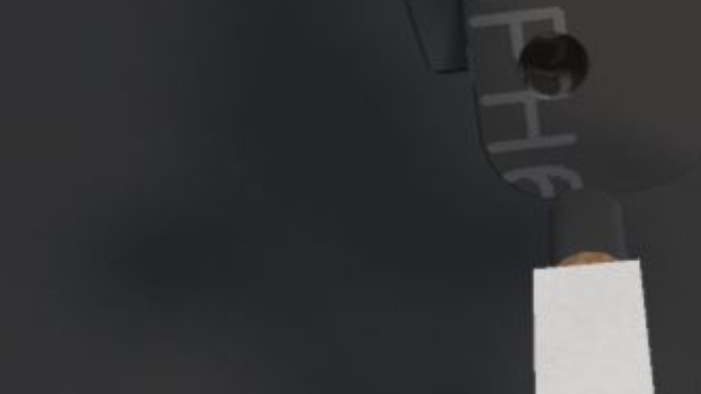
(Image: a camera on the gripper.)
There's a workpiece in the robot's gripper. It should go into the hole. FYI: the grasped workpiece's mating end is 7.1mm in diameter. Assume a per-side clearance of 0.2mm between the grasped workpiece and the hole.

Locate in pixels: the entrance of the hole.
[553, 65]
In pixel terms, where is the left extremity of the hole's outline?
[518, 70]
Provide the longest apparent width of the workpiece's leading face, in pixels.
74
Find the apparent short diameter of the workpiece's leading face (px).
59
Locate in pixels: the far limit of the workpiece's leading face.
[588, 245]
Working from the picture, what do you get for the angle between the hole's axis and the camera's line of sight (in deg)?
25
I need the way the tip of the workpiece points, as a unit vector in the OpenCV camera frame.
[-0.02, -0.64, 0.77]
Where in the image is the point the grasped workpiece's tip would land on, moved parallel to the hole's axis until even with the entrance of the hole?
[572, 115]
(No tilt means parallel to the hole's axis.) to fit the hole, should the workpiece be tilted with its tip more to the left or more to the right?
left
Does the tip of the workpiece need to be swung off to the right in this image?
No.
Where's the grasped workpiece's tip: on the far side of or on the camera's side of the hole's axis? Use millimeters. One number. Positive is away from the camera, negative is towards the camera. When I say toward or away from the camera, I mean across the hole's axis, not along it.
+6.1
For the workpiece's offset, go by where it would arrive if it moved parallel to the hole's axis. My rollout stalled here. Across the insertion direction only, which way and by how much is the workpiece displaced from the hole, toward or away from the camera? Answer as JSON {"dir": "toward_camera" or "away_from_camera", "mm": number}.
{"dir": "away_from_camera", "mm": 6.1}
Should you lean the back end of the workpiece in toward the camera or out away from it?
toward
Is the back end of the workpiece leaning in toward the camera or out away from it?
away
